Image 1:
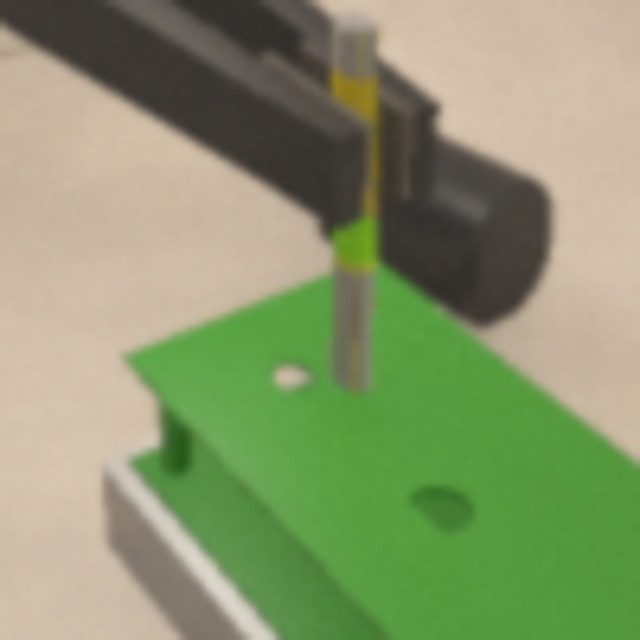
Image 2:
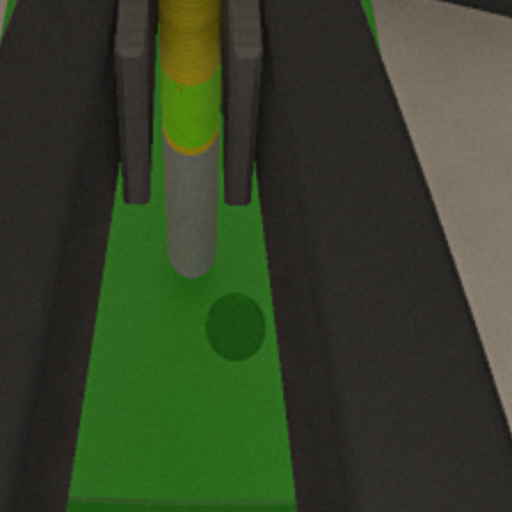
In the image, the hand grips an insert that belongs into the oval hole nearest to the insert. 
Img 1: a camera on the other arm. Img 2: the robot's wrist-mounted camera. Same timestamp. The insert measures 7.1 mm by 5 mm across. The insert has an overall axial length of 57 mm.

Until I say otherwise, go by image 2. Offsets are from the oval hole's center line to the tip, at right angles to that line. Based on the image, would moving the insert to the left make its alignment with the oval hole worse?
Yes

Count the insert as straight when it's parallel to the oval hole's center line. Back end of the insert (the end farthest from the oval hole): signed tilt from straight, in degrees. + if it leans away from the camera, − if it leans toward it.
-3°

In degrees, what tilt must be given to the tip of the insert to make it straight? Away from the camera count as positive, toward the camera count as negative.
-3°

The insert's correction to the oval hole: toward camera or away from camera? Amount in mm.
Toward camera, 7.5 mm.

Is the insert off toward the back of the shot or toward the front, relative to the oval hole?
Toward the back
